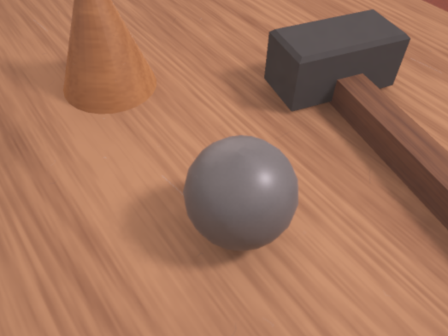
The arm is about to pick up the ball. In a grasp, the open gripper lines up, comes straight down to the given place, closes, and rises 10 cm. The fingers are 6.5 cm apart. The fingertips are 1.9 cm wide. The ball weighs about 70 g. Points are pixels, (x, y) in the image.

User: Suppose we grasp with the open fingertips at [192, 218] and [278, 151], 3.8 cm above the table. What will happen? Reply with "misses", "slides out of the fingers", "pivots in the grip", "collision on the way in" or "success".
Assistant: success
